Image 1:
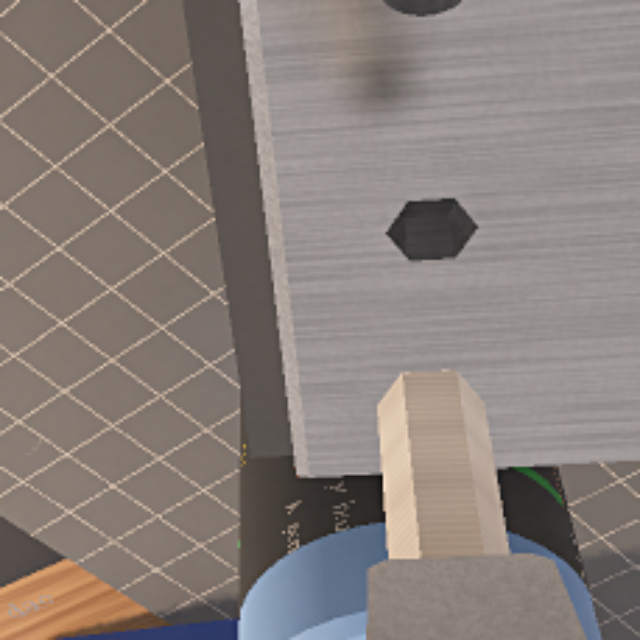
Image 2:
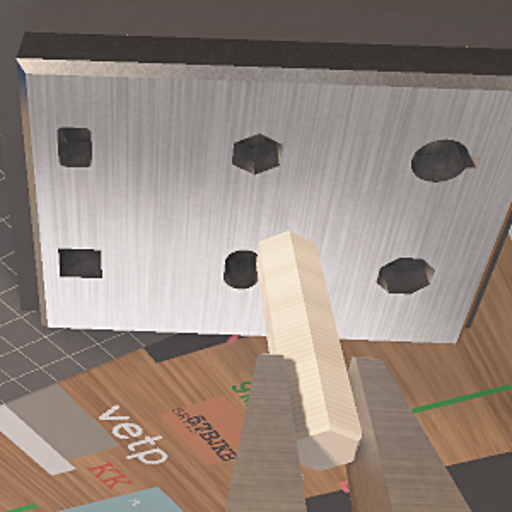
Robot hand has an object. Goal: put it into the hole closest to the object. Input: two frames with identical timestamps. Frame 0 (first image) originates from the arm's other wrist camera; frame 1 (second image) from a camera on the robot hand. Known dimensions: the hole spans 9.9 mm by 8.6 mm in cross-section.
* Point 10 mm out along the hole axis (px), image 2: [262, 195]
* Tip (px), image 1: [429, 399]
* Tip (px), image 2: [285, 250]
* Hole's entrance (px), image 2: [257, 154]
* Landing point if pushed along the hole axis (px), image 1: [401, 219]
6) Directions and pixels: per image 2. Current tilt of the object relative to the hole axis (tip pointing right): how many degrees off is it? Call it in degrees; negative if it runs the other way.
-2
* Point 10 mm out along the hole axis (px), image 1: [444, 297]
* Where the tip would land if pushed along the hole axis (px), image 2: [268, 141]
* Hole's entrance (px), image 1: [431, 230]
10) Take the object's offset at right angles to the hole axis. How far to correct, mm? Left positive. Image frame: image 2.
2 mm
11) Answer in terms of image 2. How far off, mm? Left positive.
-2 mm
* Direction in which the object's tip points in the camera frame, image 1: [0.06, -0.51, 0.86]
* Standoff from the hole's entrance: 24 mm
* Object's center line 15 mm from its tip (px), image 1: [447, 545]
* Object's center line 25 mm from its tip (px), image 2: [316, 413]
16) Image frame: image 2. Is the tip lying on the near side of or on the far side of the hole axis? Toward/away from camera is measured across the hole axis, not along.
Near side
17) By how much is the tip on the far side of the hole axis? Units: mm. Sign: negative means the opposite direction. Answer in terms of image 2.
-3
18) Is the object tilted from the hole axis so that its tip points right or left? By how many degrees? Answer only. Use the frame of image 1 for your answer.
Right, 2°
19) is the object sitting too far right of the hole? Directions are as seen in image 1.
no
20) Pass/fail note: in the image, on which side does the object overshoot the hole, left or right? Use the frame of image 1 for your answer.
Left
